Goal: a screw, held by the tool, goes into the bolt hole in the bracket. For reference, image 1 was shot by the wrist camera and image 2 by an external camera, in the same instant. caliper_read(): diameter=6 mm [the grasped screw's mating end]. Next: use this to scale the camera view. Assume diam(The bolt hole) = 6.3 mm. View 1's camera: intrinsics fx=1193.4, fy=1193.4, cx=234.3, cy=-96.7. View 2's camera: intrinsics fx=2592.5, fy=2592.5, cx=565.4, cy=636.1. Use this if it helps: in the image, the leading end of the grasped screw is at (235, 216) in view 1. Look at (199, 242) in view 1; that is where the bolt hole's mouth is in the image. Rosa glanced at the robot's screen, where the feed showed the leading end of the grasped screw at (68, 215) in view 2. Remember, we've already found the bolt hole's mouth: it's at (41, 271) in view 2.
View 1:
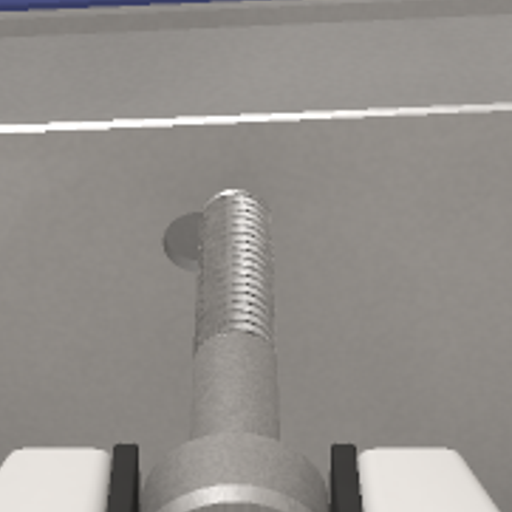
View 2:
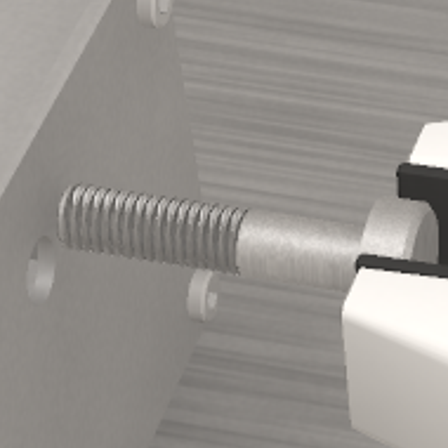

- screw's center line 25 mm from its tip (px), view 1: (234, 464)
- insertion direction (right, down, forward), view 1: [0.00, -0.38, 0.93]
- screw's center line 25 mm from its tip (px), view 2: (342, 257)
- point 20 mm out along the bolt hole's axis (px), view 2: (257, 304)
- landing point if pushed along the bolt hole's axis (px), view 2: (46, 212)
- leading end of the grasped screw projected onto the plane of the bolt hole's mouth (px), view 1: (235, 201)
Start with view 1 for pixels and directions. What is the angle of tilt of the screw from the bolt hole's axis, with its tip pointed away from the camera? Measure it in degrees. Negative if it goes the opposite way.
-0.3
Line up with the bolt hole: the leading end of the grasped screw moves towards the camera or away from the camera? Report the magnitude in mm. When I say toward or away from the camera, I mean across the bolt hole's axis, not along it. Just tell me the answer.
away, 4.3 mm
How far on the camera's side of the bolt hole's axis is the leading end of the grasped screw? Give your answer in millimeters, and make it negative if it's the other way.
4.3
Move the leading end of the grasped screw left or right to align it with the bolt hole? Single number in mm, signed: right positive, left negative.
-2.9
